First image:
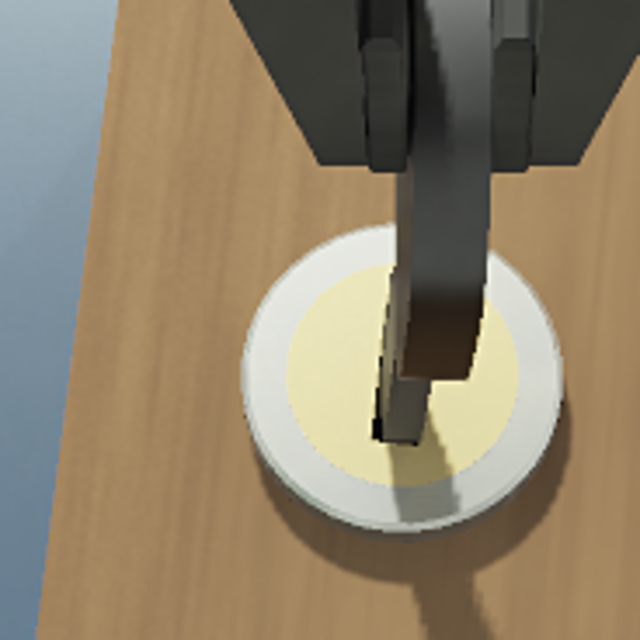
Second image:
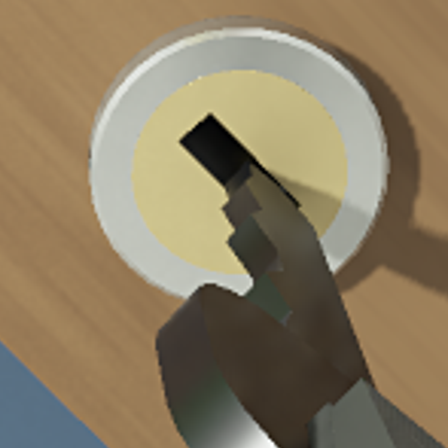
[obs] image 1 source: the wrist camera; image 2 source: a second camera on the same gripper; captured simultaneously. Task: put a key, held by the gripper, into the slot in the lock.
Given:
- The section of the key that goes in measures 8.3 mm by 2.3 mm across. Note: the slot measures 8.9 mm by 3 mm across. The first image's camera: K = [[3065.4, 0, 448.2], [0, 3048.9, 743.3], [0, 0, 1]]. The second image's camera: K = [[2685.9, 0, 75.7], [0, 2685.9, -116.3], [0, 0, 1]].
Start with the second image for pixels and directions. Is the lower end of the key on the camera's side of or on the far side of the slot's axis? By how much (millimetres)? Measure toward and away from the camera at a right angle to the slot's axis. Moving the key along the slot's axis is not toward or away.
0.9 mm to the far side
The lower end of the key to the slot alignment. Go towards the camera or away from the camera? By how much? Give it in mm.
0.9 mm towards
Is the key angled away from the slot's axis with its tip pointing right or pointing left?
left
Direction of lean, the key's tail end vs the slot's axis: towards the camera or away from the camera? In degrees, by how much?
1° towards
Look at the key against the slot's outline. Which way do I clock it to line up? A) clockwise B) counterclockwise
A
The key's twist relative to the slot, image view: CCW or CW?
CCW
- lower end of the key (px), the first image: [400, 388]
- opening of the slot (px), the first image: [402, 374]
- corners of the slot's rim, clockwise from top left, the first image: [385, 302], [433, 307], [418, 446], [370, 441]
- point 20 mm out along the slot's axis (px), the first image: [402, 268]
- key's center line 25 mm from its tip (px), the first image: [419, 259]
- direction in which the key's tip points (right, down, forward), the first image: [-0.06, 0.16, 0.99]
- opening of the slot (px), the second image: [239, 173]
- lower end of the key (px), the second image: [249, 184]
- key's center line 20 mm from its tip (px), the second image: [287, 297]
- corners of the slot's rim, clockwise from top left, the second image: [177, 140], [210, 111], [301, 205], [268, 233]
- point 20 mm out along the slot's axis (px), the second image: [263, 292]
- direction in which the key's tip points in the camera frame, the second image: [-0.05, -0.22, 0.97]
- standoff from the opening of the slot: 0.2 mm
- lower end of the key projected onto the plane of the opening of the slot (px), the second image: [249, 183]
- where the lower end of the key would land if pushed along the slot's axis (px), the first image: [400, 389]
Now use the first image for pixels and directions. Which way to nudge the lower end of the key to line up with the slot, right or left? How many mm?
0.1 mm right
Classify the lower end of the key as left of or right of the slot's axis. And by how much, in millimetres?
0.1 mm left
